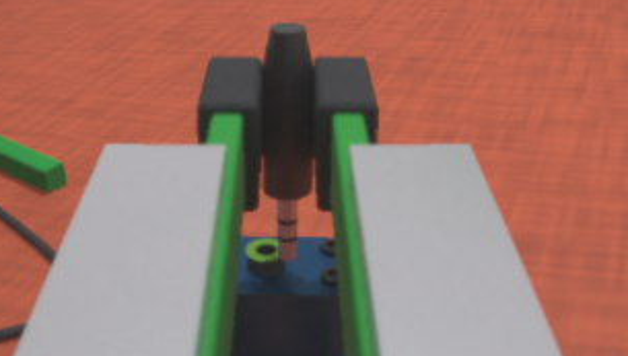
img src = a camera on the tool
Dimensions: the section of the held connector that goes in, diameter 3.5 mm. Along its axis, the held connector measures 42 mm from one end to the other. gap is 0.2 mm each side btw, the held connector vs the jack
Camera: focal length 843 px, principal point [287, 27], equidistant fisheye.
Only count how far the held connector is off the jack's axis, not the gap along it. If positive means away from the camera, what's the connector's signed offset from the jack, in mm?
-2.8 mm
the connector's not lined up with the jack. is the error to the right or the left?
to the right
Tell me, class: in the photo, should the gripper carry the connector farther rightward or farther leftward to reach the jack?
It should carry it farther leftward.
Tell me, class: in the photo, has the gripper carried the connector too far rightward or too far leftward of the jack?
It has carried it too far rightward.
